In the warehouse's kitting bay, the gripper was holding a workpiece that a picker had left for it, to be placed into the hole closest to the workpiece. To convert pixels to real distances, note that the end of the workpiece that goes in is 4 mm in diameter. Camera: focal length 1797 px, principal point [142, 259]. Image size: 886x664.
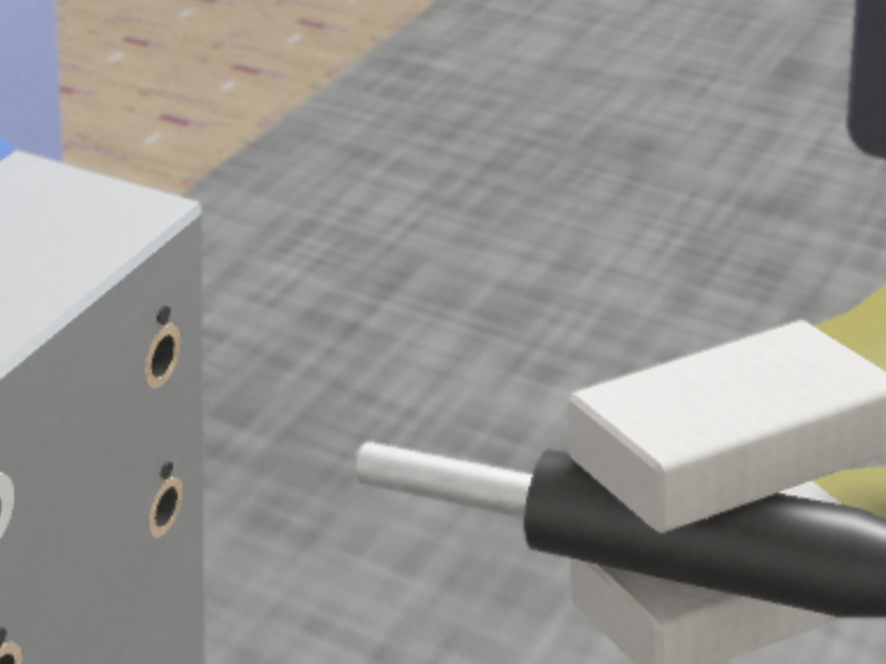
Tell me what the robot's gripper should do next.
Tilt the workpiece's tail end 7° toward the bottom of the picture and 2° to the far side, pivoting on its tip. Shift the workpiece 3.7 mm toward the top of the picture and 4.7 mm to the far side. Then slide it straight in.
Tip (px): [359, 462]
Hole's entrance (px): [162, 356]
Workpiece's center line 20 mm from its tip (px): [562, 503]
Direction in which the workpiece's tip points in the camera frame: [-0.86, -0.13, 0.50]
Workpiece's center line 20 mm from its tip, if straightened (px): [558, 531]
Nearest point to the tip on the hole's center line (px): [386, 431]
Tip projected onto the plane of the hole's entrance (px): [131, 383]
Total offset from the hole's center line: 6.0 mm
